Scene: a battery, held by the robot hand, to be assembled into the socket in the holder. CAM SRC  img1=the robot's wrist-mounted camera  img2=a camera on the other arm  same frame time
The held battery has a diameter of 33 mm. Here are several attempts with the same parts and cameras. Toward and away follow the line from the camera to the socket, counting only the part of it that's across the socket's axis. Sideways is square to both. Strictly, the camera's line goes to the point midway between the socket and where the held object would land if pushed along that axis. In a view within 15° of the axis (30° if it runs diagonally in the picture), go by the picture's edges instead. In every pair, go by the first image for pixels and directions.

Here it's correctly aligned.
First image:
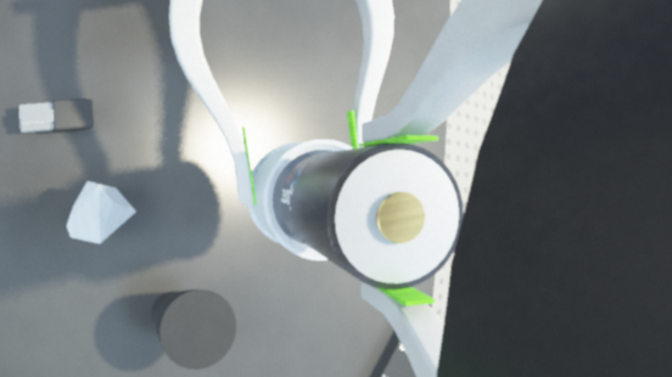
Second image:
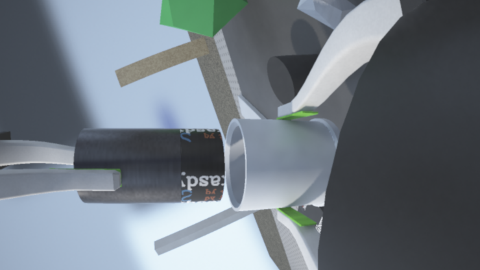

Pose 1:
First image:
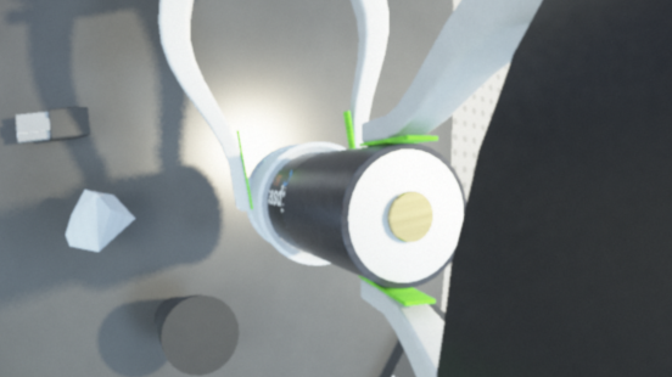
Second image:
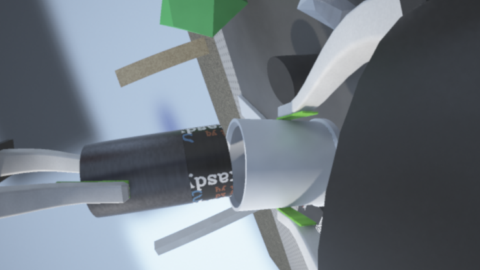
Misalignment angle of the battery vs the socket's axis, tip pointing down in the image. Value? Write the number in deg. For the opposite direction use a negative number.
0

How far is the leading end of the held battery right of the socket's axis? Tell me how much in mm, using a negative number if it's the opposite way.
-2.4

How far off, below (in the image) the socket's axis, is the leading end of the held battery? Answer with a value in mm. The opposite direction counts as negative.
-0.8

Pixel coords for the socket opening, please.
[319, 204]

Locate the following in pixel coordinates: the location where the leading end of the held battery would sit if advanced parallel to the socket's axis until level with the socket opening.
[312, 201]

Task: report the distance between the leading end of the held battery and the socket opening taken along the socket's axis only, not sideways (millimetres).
4.6

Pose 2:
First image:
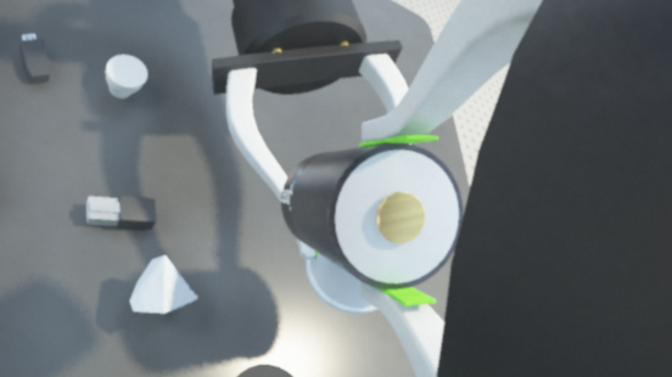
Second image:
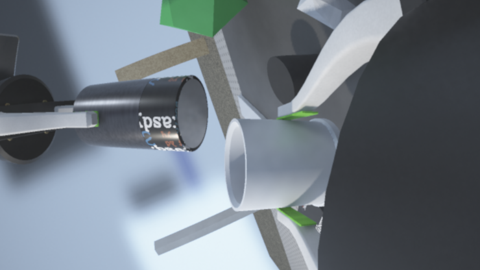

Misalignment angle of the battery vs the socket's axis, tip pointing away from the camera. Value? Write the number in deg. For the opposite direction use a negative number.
+25

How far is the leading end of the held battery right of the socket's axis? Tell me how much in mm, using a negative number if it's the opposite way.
-20.2

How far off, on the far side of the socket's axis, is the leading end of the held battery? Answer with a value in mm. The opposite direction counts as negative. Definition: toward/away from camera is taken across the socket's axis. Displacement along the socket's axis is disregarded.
-11.6

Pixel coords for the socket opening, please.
[381, 224]

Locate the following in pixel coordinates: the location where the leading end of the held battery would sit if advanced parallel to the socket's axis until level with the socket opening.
[320, 224]

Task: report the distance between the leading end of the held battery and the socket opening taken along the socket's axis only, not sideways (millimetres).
18.6

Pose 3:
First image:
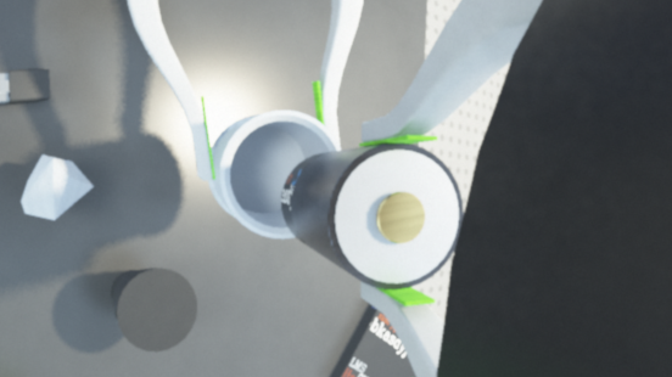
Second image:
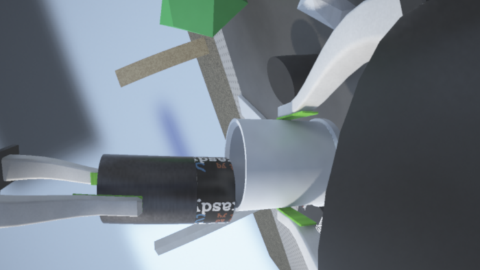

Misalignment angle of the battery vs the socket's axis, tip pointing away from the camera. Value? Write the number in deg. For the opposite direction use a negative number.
+3

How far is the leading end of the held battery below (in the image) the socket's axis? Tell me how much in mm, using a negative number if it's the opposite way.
+4.1

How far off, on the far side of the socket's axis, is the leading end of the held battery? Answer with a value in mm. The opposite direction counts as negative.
+17.1

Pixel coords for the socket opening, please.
[284, 174]

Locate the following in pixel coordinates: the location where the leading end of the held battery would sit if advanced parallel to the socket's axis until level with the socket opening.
[328, 201]

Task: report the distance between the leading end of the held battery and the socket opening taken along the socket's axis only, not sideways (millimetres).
1.1

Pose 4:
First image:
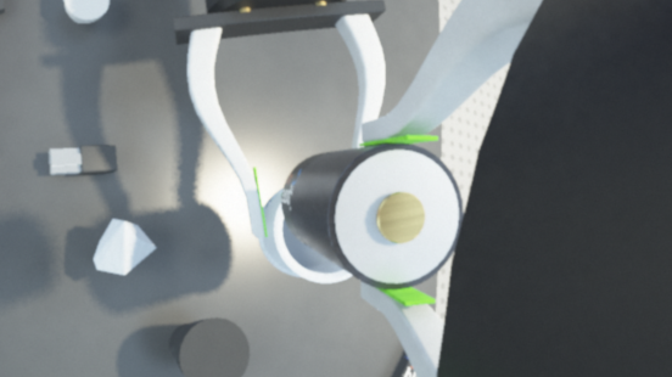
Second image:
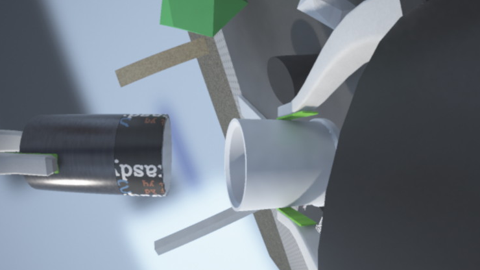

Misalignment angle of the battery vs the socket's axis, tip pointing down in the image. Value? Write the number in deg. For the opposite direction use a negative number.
-7

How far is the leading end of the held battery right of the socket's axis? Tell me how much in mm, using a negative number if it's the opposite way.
-7.0

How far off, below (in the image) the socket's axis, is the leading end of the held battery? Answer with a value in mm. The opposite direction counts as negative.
-9.2

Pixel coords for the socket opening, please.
[327, 229]

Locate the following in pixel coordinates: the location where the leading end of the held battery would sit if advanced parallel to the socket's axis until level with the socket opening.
[310, 205]

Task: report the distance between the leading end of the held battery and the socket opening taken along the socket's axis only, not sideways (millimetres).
29.8

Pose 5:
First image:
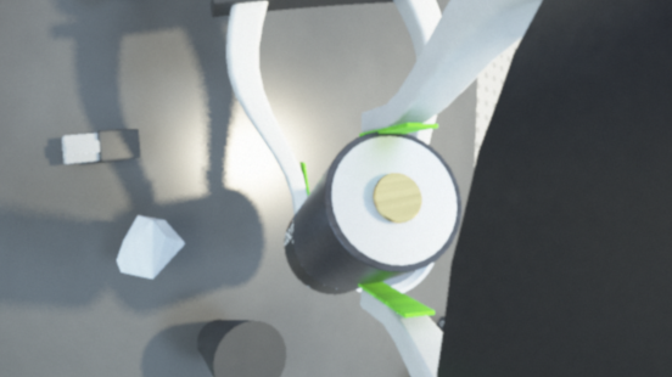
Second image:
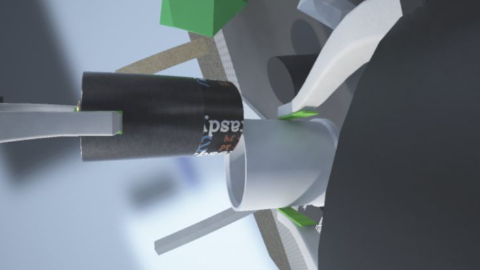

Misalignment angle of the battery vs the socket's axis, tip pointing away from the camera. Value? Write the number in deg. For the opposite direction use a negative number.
+9

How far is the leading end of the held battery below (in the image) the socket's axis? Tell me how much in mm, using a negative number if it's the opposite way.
+9.5

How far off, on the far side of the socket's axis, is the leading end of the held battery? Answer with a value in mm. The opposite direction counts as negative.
-19.4

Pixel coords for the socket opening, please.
[387, 239]

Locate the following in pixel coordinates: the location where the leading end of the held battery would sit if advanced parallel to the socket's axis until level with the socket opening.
[329, 243]

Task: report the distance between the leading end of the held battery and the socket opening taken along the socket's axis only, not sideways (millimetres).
5.0
